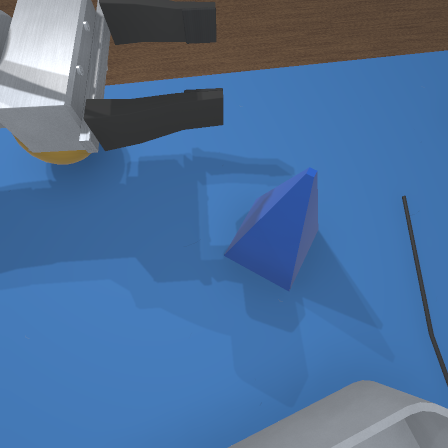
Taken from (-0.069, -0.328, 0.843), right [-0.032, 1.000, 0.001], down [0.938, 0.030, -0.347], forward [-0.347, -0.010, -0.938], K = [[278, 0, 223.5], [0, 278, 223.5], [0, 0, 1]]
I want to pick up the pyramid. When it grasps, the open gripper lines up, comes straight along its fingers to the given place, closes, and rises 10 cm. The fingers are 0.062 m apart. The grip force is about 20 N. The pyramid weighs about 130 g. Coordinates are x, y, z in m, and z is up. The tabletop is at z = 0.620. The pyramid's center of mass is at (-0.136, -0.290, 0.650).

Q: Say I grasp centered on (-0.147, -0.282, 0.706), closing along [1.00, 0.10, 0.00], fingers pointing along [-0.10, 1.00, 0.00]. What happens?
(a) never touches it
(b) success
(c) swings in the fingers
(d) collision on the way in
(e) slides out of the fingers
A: b
